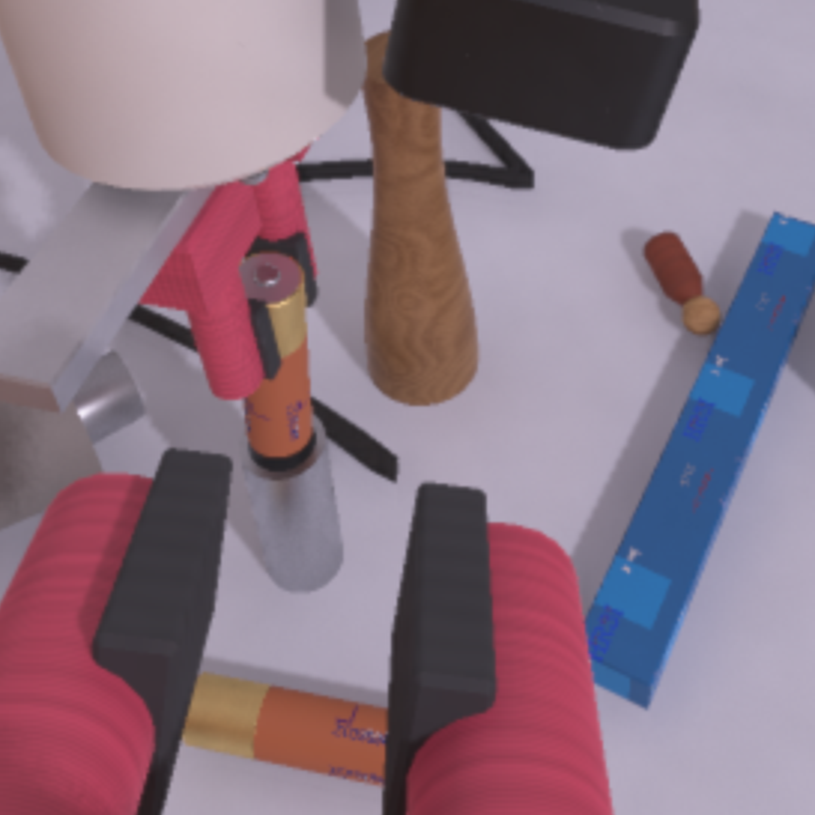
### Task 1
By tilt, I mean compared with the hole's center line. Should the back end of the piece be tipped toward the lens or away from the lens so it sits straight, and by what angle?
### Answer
Away from the lens, 2°
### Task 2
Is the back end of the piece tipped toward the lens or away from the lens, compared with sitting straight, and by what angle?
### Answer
Toward the lens, 2°
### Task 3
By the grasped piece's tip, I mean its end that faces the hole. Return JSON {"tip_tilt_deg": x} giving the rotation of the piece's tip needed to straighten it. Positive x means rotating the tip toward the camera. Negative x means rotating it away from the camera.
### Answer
{"tip_tilt_deg": 2}
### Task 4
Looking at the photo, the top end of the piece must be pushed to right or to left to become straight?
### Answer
left
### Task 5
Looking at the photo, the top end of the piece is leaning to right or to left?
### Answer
right
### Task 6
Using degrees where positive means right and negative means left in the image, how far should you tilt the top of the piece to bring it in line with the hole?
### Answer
-4°
